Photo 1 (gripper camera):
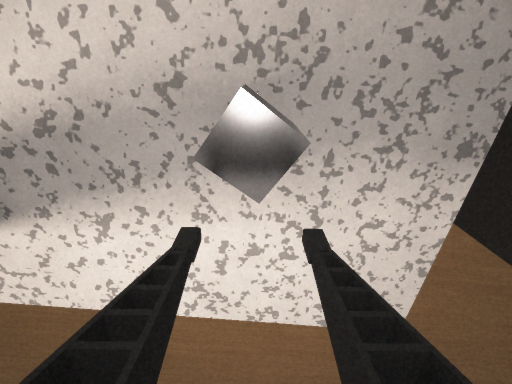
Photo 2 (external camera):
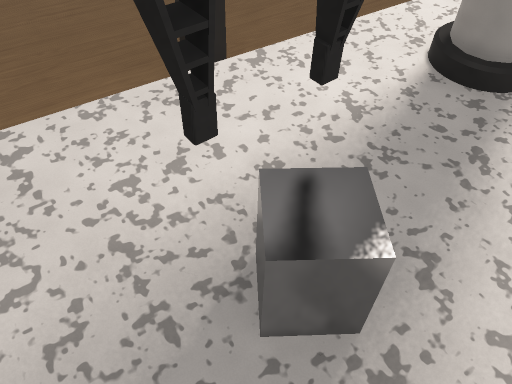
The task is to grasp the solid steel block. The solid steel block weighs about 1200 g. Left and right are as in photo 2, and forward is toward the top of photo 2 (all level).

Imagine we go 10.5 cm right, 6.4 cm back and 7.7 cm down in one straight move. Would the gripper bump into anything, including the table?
Yes
